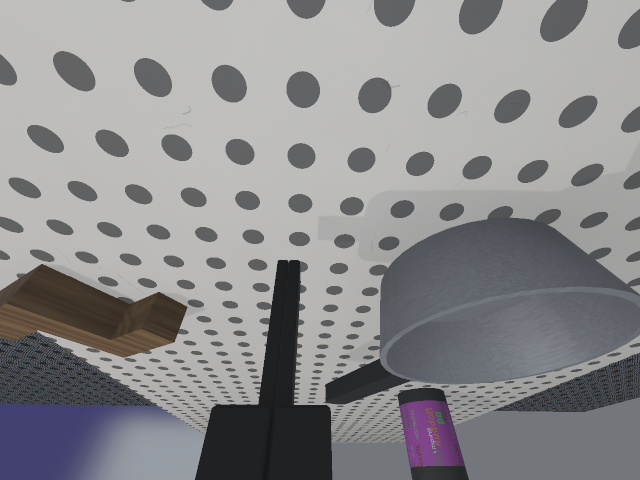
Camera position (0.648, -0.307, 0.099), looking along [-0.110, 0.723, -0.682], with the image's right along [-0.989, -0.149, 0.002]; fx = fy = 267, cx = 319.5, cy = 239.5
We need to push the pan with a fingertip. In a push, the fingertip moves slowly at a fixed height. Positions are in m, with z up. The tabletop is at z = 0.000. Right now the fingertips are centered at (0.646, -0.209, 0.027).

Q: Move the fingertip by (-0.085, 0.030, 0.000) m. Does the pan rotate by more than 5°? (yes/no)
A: no

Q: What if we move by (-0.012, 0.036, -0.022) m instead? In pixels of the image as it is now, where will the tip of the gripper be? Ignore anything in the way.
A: (309, 277)

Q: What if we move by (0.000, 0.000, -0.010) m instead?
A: (291, 253)
